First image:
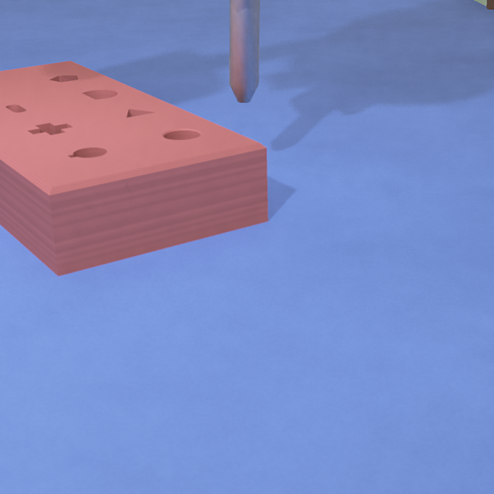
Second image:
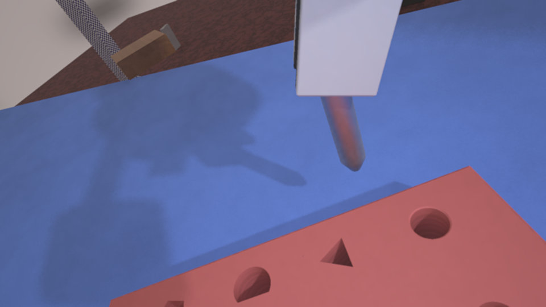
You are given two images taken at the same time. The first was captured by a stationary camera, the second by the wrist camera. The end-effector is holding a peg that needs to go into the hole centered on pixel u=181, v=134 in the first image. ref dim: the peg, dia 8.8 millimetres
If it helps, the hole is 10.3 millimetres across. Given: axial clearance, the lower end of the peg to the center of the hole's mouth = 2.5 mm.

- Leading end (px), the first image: [243, 101]
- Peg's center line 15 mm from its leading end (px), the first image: [244, 51]
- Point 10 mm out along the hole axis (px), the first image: [180, 99]
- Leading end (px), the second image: [355, 167]
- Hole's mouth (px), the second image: [429, 222]
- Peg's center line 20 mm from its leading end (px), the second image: [343, 123]
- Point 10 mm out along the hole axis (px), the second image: [428, 201]
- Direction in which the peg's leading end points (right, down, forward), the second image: [0.35, 0.71, 0.61]
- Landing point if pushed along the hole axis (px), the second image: [356, 172]
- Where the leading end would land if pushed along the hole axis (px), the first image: [244, 109]

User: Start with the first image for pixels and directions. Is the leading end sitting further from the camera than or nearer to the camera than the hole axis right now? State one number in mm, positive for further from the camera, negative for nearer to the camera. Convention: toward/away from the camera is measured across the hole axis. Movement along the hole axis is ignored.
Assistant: 23

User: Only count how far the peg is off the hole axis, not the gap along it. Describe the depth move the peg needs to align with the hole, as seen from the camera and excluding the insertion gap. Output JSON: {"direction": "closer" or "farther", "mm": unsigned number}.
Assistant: {"direction": "closer", "mm": 23}

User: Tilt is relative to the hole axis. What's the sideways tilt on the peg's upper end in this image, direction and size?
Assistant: Right, 2°

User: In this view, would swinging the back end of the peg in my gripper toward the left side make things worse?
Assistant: No
